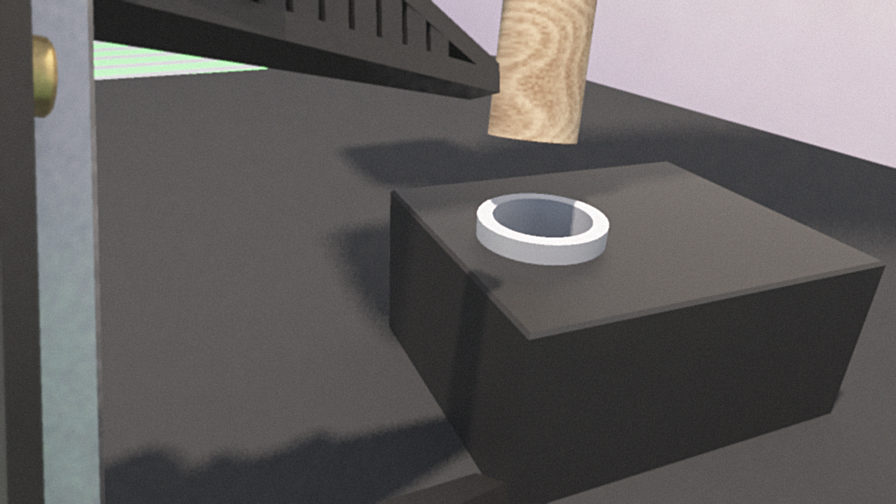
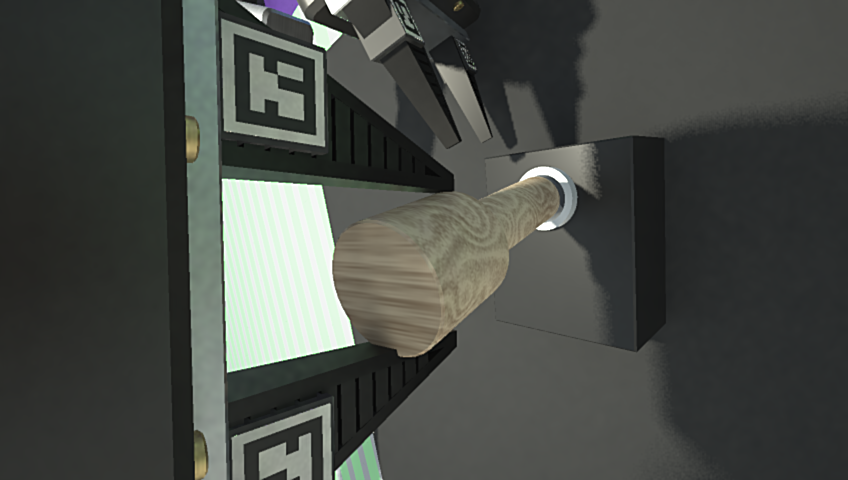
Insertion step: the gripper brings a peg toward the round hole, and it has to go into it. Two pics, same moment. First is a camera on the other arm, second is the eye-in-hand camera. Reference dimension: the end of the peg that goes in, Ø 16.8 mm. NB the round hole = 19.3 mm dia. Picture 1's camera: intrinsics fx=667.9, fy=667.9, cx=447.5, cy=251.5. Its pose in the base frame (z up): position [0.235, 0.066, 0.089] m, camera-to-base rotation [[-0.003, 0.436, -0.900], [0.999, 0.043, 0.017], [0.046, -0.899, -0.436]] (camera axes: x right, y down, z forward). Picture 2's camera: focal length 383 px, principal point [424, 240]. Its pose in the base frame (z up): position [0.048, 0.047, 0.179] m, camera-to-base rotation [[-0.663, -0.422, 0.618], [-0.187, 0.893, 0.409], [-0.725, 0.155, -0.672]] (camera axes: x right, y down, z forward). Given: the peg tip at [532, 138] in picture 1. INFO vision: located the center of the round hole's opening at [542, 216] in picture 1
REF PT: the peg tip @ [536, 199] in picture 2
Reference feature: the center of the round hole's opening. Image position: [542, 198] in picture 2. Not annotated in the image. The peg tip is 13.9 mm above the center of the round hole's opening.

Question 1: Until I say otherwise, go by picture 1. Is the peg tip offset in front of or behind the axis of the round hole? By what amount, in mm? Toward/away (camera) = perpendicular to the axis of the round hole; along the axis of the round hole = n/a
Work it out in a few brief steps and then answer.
Picture 1: tip at [532, 138], round hole at [542, 216]
Picture 2: tip at [536, 199], round hole at [542, 198]
Let g be the gap along the axis, d the offset away from picture 1's camera, and s the offset to the right in picture 1
s ≈ -3.6 mm
In picture 1 it looks 14.5 mm out along the axis: 0.93 g + 0.38 d + 0.01 s = 14.5
In picture 2 it looks 2.0 mm out along the axis: 0.5 g - 0.68 d + 0.53 s = 2.0
Solving: g = 13.8 mm, d = 4.4 mm
Final answer: behind, 4.4 mm
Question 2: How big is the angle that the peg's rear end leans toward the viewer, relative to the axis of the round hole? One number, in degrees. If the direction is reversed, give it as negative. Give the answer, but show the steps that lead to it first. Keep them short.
If it were straight, the peg would be seen about 74° from end-on
It's seen about 87° from end-on
Its rear end leans 87 - 74 = 13° away from the viewer, so its tip points toward the viewer
Final answer: -13
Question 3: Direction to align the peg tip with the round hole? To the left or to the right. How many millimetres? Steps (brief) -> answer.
Tip at [532, 138], round hole at [542, 216]
Gap along the axis ≈ 13.9 mm
Pushed straight in, it lands at [525, 206]
Its miss has a component of 18.6 px to the left
Scale that way ≈ 5.19 px/mm
Offset = 18.6 / 5.19 = 3.6 mm
Final answer: right, 3.6 mm
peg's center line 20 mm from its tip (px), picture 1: [546, 27]
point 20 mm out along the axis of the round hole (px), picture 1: [554, 113]
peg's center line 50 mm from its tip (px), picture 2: [469, 239]
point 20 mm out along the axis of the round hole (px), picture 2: [513, 203]
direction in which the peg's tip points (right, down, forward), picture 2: [0.57, -0.29, 0.77]
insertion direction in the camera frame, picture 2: [0.72, -0.16, 0.67]
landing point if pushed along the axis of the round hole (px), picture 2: [555, 196]
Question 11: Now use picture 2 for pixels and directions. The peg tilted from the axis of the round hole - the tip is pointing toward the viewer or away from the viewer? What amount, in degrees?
away, 9 deg
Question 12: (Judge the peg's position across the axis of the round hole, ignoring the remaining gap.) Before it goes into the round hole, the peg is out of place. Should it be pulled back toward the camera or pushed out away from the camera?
Pushed out
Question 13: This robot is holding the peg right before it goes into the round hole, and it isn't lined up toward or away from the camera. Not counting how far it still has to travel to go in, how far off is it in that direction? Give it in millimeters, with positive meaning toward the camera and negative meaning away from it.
+5.7 mm
